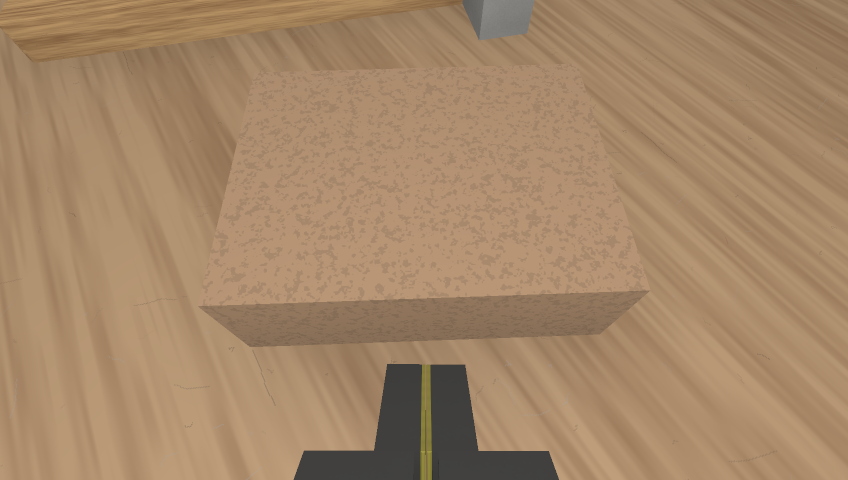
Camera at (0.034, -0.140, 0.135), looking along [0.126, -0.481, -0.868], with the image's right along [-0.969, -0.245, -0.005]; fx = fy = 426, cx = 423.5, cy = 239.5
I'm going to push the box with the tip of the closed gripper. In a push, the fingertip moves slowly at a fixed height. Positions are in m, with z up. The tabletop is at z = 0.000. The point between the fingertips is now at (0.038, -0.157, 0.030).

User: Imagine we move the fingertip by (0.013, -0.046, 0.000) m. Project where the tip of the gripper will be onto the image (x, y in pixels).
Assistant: (421, 223)

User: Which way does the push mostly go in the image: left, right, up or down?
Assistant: up

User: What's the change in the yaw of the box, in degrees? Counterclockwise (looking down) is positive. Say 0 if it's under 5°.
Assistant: 0

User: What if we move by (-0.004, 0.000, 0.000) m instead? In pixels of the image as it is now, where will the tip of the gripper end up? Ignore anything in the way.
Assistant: (443, 402)

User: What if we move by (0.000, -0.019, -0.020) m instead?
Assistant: (442, 342)

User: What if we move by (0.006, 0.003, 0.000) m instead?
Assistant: (396, 405)

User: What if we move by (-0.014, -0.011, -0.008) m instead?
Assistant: (487, 374)

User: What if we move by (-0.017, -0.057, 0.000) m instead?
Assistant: (529, 213)
